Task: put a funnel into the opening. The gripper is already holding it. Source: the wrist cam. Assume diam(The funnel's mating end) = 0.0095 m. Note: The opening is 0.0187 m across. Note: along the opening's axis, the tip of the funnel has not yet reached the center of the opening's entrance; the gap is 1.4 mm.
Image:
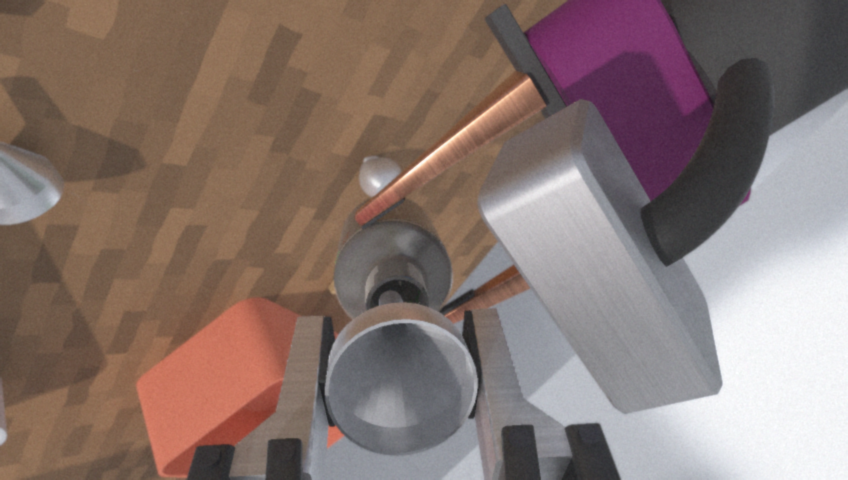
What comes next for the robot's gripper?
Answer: It's lined up and straight, so guide it straight in.

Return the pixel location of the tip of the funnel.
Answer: [390, 301]

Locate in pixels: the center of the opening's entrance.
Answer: [397, 306]

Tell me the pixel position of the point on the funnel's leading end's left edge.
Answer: [379, 302]

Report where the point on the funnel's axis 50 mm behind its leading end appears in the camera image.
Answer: [401, 379]

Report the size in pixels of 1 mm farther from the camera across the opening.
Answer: 2.8

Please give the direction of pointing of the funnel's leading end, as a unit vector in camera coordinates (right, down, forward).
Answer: [-0.12, -0.26, 0.96]

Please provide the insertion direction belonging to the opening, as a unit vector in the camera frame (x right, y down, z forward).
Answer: [-0.11, -0.26, 0.96]

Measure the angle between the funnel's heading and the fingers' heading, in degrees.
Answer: 28°

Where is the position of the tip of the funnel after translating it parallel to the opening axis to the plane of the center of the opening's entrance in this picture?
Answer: [390, 299]
